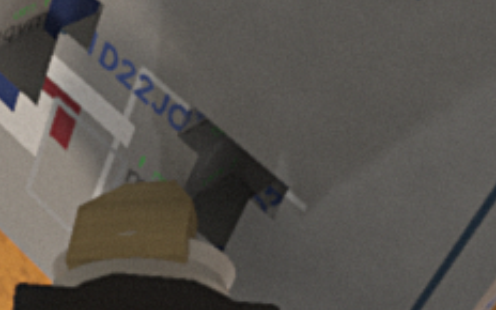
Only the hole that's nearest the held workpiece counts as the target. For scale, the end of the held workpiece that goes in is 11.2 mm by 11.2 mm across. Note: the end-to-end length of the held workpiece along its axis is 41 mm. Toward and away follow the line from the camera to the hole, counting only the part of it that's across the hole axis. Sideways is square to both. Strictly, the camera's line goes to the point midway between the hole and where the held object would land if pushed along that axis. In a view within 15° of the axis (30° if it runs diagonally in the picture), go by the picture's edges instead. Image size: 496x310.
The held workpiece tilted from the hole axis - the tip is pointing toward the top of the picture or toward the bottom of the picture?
up
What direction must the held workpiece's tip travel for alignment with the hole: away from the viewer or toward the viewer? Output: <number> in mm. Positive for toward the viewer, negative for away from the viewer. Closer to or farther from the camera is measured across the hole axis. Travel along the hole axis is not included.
7.0
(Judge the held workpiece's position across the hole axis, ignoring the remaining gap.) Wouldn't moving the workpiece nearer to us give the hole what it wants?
Yes
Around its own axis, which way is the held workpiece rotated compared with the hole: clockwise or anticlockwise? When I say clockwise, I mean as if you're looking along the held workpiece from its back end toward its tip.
anticlockwise
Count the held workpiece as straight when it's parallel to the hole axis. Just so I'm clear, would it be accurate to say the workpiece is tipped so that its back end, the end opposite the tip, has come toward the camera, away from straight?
Yes
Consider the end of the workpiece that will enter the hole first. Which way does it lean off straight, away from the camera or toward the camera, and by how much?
Away from the camera, 14°
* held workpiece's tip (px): (155, 199)
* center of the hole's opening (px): (217, 189)
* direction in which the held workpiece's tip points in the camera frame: [0.15, -0.64, 0.76]
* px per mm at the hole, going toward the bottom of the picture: 10.4
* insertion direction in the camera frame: [0.67, -0.33, 0.67]
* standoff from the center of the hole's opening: 1.5 mm
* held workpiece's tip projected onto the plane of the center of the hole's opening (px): (165, 193)
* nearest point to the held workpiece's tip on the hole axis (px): (208, 195)
